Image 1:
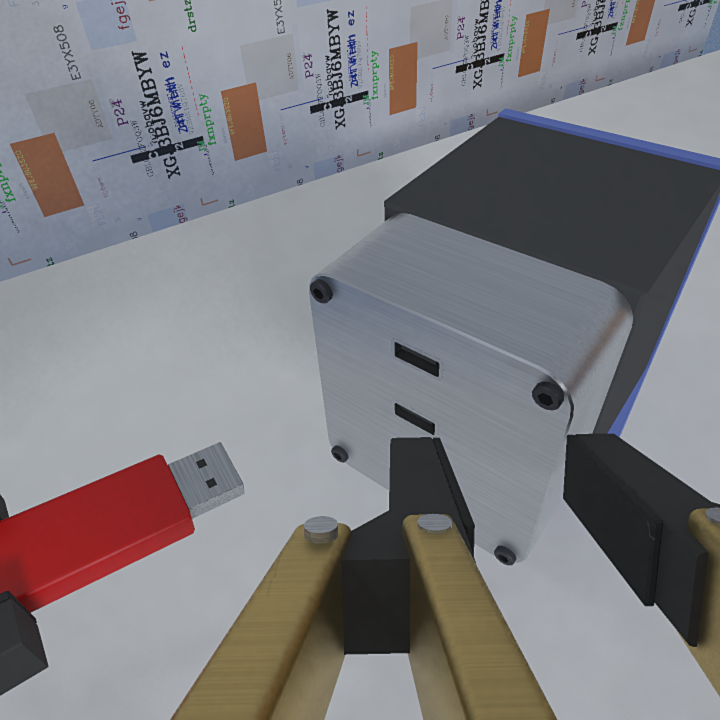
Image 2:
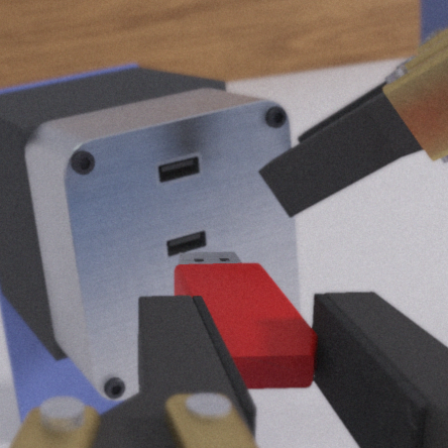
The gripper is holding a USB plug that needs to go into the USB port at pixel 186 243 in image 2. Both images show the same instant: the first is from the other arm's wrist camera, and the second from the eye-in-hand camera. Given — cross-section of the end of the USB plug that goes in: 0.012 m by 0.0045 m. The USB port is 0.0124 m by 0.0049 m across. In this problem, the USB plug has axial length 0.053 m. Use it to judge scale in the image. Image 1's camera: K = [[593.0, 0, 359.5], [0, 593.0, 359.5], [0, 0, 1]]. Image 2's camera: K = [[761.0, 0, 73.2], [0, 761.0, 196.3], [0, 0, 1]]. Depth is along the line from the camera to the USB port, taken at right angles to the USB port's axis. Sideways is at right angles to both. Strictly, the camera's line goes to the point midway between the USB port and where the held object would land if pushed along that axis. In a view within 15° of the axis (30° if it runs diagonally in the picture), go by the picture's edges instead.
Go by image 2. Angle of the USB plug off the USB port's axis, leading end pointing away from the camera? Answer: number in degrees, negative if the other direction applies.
18
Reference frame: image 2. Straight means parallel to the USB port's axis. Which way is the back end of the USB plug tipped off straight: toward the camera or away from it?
The back end is tipped toward the camera.
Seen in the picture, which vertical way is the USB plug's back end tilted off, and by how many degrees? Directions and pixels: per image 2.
Down, 10°
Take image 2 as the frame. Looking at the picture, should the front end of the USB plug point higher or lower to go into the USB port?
lower
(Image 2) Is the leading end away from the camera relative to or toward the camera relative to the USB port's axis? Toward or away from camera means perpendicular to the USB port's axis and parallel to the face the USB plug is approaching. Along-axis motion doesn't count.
Toward
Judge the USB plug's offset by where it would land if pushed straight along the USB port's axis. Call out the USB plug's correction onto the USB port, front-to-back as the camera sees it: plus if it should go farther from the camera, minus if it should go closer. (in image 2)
+22.8 mm
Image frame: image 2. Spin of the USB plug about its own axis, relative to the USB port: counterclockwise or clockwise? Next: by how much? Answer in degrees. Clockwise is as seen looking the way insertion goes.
Clockwise, 8°
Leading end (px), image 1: (232, 467)
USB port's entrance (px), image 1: (414, 418)
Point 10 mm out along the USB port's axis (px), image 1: (392, 444)
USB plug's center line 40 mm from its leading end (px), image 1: (34, 557)
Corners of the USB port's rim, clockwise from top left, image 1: (394, 402), (435, 423), (434, 435), (394, 414)
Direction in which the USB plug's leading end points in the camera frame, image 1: [0.85, -0.35, 0.40]
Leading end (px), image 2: (206, 261)
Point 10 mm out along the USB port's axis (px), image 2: (205, 254)
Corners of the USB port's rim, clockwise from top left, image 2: (166, 240), (205, 229), (206, 246), (167, 257)
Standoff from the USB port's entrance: 43.4 mm
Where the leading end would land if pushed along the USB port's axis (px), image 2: (122, 212)
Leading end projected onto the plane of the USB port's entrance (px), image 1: (356, 352)
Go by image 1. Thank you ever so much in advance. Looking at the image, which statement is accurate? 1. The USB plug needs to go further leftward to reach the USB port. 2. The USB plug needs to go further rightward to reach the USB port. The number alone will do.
2
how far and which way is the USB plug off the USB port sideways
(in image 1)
22.5 mm left
